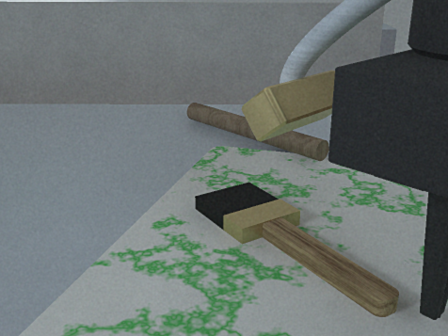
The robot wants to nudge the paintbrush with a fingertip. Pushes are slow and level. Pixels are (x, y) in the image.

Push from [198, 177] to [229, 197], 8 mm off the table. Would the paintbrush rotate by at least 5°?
No
